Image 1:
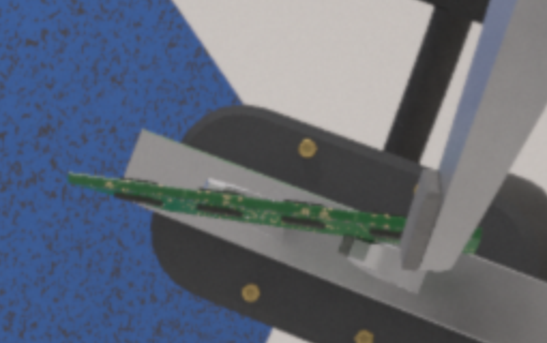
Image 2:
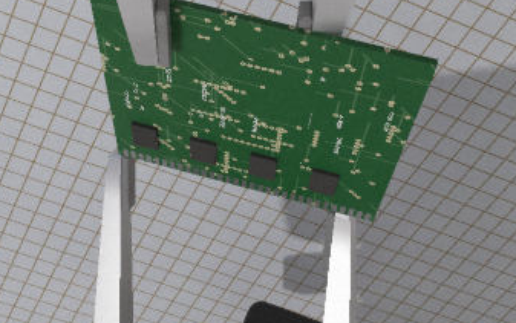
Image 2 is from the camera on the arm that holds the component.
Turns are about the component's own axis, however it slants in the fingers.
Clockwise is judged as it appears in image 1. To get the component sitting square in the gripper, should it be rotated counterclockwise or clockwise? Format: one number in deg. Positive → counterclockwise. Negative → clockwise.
-13

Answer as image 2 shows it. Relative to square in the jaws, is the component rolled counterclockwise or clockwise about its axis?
clockwise

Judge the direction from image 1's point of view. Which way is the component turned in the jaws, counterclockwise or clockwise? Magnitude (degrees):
counterclockwise, 13 deg

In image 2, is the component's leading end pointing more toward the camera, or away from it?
away
